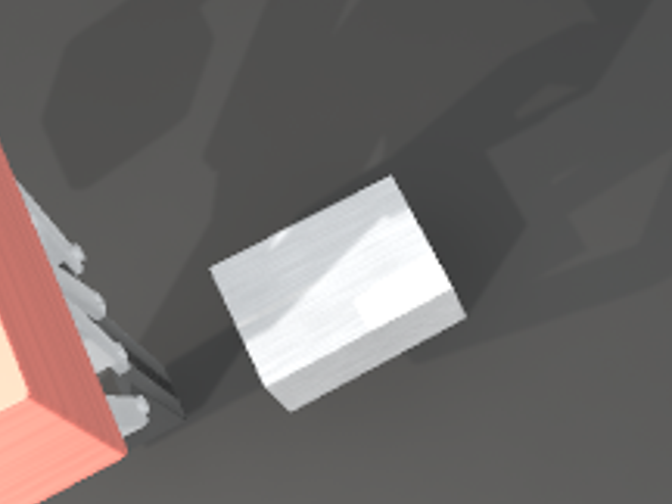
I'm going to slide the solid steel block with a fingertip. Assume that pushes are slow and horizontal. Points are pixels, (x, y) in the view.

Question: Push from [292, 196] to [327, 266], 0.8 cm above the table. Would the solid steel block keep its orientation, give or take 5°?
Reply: Yes
